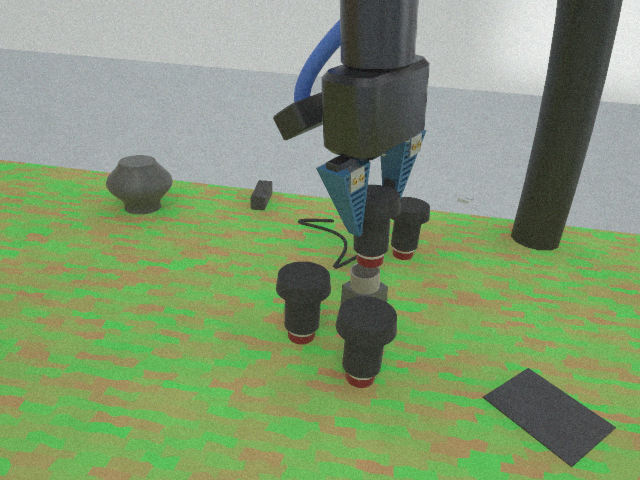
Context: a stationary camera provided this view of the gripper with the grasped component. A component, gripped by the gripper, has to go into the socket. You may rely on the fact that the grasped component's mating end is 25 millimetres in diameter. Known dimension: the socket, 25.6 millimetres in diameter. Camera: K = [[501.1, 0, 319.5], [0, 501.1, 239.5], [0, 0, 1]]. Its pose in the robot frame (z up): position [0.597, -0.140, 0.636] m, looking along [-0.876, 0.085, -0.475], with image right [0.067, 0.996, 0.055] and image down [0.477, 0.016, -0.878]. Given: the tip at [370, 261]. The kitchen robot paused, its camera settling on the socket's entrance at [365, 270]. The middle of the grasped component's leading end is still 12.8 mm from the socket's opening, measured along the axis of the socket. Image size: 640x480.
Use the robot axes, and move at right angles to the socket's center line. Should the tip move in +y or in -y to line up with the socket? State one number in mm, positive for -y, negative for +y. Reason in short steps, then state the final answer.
Move right ≈ -4.4 mm, along [0.16, 0.98, 0.09]
Move away from the camera ≈ 3.1 mm, along [-0.99, 0.15, 0.08]
y: -4.4 × 0.98 + 3.1 × 0.15 = -3.8 mm
Final answer: 3.8
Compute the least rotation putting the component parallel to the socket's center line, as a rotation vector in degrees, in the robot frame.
[2, 5, 0]
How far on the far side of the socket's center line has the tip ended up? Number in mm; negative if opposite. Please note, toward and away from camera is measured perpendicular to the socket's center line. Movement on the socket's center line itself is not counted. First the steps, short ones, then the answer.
Tip at [370, 261], socket at [365, 270]
Gap along the axis ≈ 12.8 mm
Pushed straight in, it lands at [369, 272]
Its miss has a component of 2.0 px toward the camera
Scale that way ≈ 0.63 px/mm
Offset = 2.0 / 0.63 = 3.2 mm
Final answer: -3.2
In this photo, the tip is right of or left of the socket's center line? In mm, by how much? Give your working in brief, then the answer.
Tip at [370, 261], socket at [365, 270]
Gap along the axis ≈ 12.8 mm
Pushed straight in, it lands at [369, 272]
Its miss has a component of 4.7 px right
Scale that way ≈ 1.06 px/mm
Offset = 4.7 / 1.06 = 4.4 mm
Final answer: right, 4.4 mm
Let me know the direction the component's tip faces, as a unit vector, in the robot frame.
[0.02, 0.05, -1.00]
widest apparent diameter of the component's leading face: 26 px
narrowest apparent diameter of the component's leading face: 13 px
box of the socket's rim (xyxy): [351, 262, 378, 278]
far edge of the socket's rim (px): [365, 262]
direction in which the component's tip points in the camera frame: [0.00, 0.89, 0.46]
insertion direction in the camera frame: [0.04, 0.84, 0.54]
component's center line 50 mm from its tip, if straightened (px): [370, 214]
